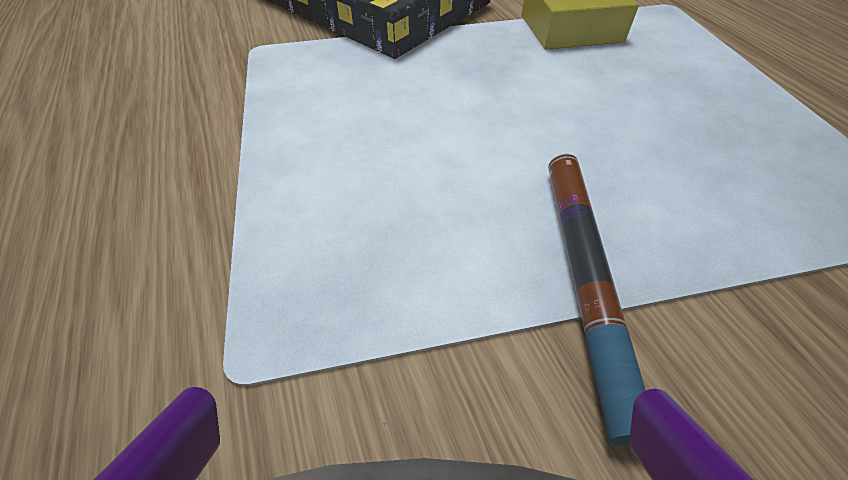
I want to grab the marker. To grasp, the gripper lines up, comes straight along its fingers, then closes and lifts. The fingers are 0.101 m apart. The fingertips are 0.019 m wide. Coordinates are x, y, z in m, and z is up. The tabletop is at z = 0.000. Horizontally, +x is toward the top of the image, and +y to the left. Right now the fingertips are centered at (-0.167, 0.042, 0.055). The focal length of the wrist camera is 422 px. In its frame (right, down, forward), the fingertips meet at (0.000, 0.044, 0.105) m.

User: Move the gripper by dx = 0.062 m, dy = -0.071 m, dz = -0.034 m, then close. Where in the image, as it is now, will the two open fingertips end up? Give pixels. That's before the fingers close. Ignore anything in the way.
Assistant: (476, 280) and (727, 281)

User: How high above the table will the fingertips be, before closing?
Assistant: 0.022 m

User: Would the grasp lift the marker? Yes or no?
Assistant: No

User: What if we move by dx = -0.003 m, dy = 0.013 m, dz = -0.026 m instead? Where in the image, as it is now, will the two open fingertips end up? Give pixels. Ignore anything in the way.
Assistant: (208, 452) and (552, 453)

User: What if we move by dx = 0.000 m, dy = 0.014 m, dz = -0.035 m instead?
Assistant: (219, 449) and (541, 450)

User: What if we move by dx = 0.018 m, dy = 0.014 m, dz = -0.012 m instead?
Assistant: (207, 365) and (545, 366)
